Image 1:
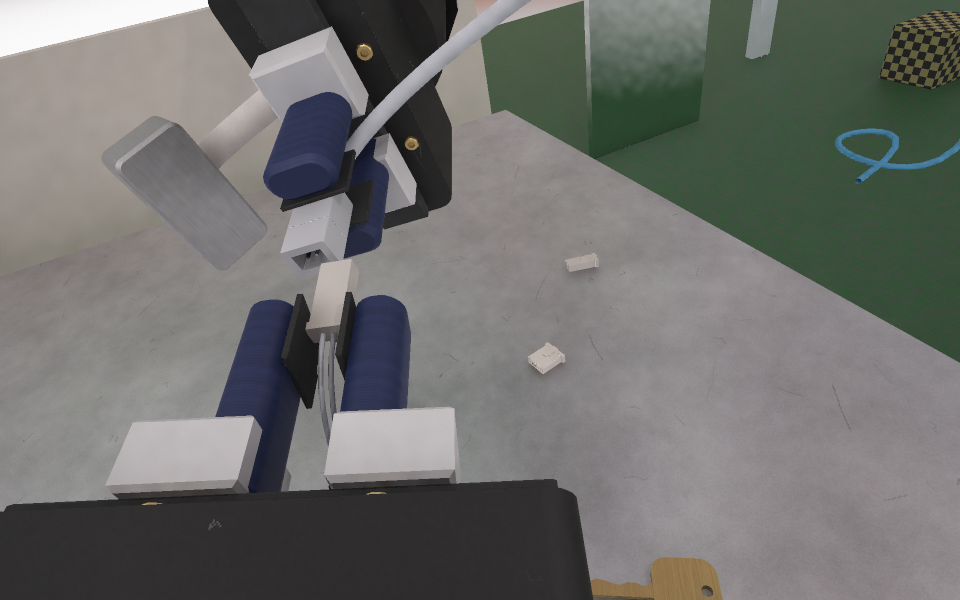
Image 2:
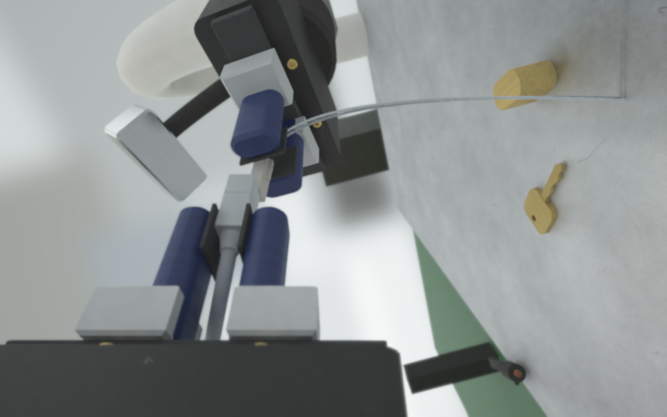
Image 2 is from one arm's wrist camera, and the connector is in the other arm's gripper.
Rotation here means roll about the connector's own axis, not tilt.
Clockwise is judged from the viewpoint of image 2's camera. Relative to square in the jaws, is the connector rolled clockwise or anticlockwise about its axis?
clockwise
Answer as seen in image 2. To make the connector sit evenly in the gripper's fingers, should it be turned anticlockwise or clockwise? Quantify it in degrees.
anticlockwise, 10 degrees
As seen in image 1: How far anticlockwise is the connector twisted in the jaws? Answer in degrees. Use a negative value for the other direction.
10
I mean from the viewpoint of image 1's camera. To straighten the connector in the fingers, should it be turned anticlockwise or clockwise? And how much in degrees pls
clockwise, 10 degrees
